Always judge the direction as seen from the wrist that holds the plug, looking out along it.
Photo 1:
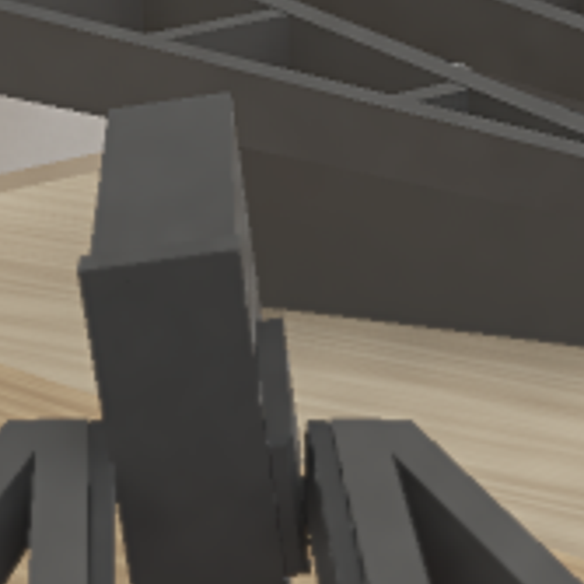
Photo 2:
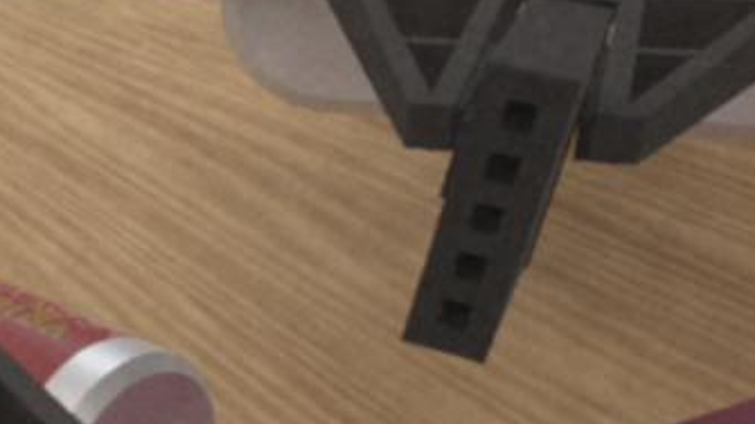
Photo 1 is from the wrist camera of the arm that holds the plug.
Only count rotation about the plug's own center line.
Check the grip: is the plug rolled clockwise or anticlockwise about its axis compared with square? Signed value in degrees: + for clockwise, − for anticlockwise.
-9
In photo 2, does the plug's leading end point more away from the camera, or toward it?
toward
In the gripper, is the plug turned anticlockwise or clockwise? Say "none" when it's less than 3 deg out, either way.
anticlockwise
